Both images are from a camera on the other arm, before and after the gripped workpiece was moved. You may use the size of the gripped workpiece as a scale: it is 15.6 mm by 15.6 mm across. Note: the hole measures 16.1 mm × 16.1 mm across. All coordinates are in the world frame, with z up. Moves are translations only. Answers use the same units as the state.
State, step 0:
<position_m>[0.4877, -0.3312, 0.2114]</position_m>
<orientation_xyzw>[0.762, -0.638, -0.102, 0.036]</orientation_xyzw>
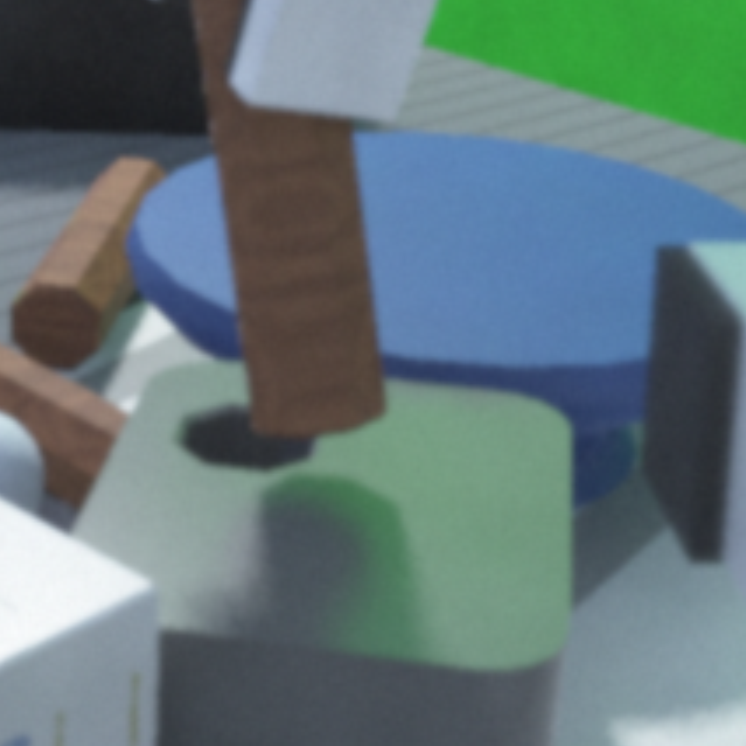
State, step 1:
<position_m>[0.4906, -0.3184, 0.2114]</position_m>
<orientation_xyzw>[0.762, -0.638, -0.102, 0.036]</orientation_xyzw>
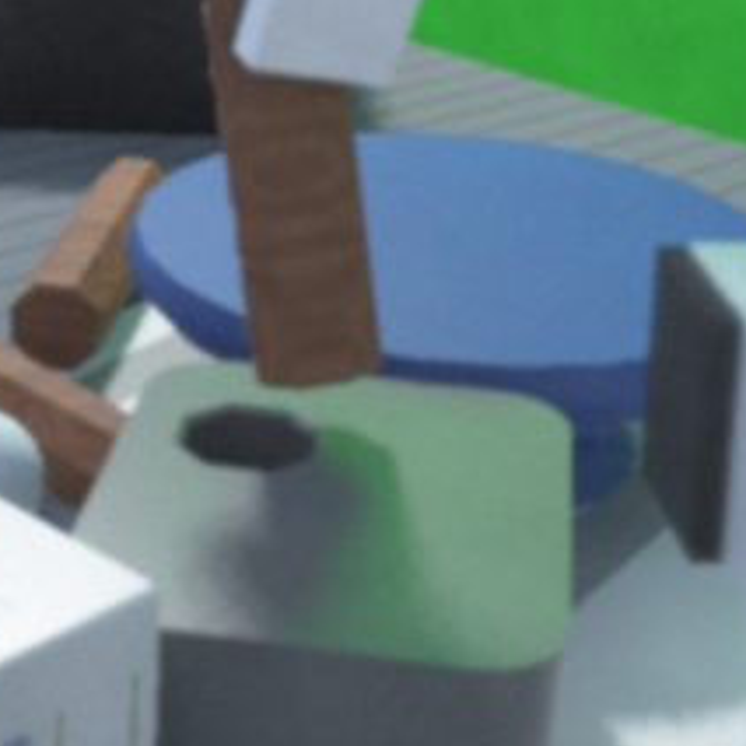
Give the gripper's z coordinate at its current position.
0.2114 m
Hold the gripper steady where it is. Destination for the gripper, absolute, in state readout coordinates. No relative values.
[0.4906, -0.3184, 0.2114]
